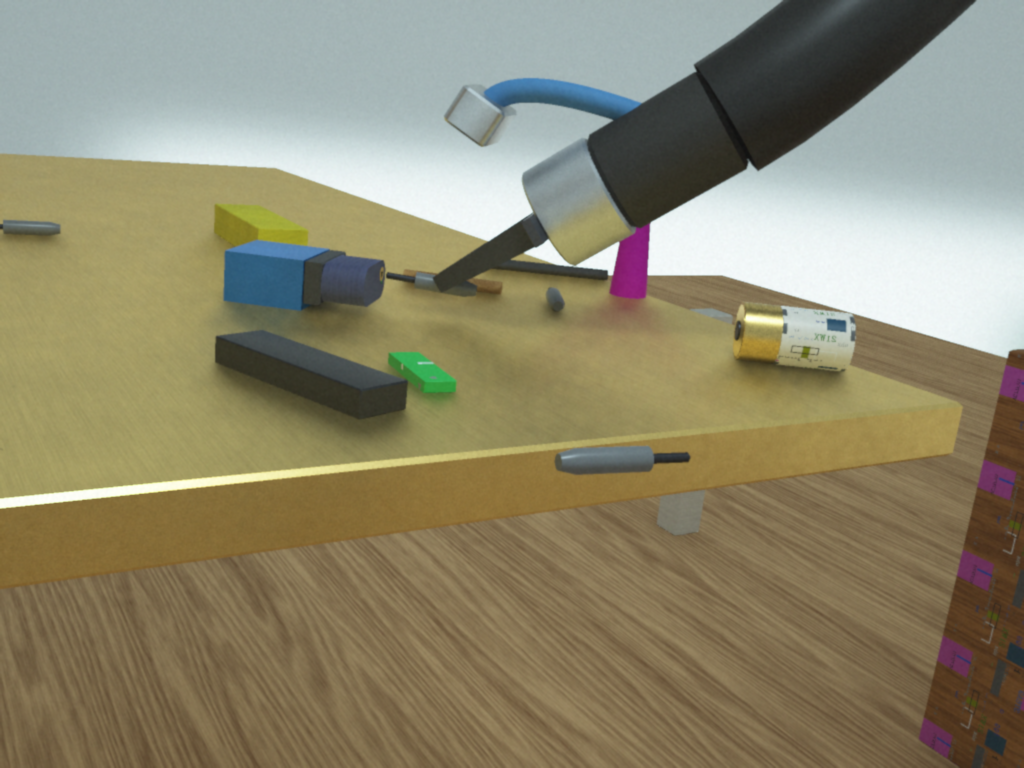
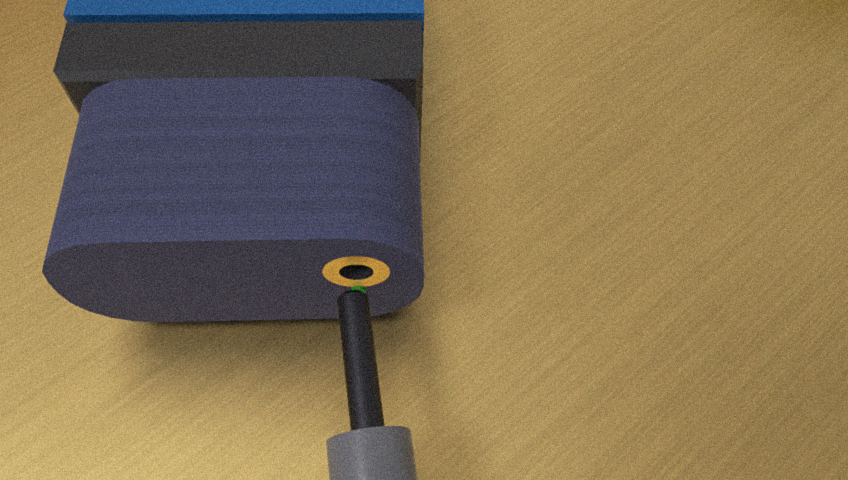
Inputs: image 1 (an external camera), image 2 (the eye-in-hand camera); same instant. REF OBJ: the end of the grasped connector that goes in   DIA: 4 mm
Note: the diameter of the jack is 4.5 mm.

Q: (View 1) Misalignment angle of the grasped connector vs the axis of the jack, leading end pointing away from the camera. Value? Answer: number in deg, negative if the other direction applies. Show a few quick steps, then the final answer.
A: If it were straight, the grasped connector would be seen about 77° from end-on
It's seen about 84° from end-on
Its rear end leans 84 - 77 = 7° away from the camera, so its leading end points towards the camera
Answer: -7
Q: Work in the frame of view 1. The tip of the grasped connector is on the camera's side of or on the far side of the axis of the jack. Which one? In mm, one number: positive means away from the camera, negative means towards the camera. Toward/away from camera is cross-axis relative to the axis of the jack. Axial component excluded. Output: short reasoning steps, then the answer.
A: View 1: leading end at [386, 275], jack at [381, 274]
View 2: leading end at [352, 294], jack at [356, 271]
Let g be the gap along the axis, d the offset away from view 1's camera, and s the offset downward in view 1
s ≈ 0.4 mm
In view 1 it looks 2.8 mm out along the axis: 0.97 g + 0.24 d = 2.8
In view 2 it looks -0.5 mm across the axis (right is positive): 0.99 d - 0.12 s = -0.5
Solving: g = 3.0 mm, d = -0.5 mm
Answer: -0.5
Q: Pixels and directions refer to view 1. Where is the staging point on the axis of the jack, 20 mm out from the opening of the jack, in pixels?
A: [414, 278]
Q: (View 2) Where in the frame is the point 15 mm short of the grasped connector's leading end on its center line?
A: [365, 411]
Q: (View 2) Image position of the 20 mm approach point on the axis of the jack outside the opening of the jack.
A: [354, 426]
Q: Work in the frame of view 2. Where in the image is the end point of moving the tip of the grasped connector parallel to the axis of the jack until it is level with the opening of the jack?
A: [352, 272]
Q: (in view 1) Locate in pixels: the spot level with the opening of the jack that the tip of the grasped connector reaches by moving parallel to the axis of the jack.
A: [381, 274]
